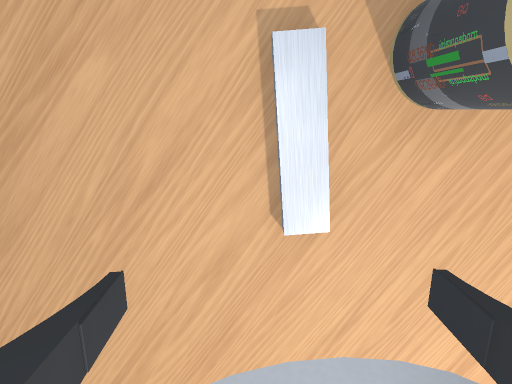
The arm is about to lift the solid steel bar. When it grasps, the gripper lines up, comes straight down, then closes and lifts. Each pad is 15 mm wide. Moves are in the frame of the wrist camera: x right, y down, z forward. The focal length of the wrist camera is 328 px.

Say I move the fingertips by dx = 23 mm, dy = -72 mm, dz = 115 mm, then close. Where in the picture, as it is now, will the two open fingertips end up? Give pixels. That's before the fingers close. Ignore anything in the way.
(224, 137) and (376, 137)

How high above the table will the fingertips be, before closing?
8 mm

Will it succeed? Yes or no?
Yes

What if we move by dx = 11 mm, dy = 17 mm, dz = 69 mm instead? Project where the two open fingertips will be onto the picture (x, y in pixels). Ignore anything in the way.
(193, 283) and (383, 282)

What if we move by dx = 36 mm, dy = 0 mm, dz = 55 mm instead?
(237, 258) and (443, 256)

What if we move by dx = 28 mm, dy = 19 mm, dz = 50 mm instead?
(221, 298) and (432, 297)

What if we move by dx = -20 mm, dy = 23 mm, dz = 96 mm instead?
(154, 281) and (320, 280)

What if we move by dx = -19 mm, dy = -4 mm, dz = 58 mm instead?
(132, 249) and (335, 248)

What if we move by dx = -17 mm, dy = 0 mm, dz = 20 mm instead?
(103, 275) and (362, 273)
